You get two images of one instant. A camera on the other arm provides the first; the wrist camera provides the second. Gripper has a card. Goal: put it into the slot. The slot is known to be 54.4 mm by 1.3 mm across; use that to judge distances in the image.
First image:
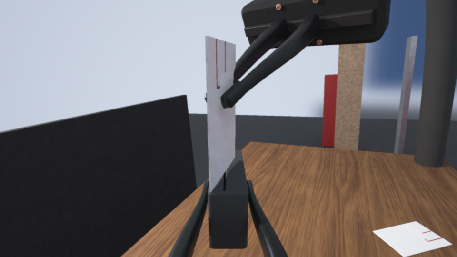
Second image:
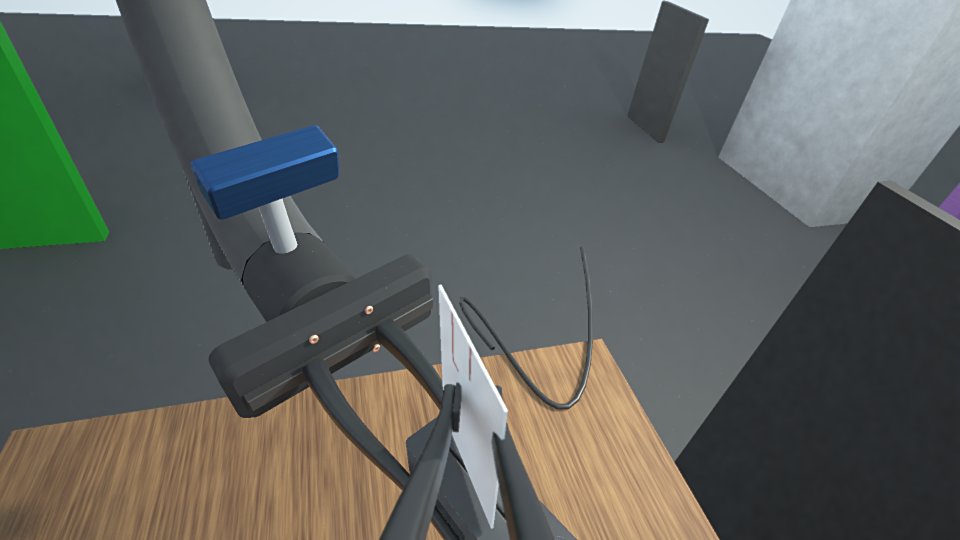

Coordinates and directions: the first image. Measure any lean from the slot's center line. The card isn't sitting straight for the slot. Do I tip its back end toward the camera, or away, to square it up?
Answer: Away
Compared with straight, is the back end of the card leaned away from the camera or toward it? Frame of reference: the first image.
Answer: Toward the camera
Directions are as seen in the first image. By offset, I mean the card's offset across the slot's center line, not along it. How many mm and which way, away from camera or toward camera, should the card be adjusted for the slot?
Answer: 4.4 mm away from the camera.
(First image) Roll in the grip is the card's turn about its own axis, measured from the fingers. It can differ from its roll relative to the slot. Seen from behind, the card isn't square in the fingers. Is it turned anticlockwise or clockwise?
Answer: anticlockwise
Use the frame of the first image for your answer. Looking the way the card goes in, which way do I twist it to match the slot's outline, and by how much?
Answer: Counterclockwise, 17°
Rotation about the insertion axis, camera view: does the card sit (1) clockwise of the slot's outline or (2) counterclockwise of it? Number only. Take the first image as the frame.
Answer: 1
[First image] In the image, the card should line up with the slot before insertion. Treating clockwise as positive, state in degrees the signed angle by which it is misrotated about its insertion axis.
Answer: +17°
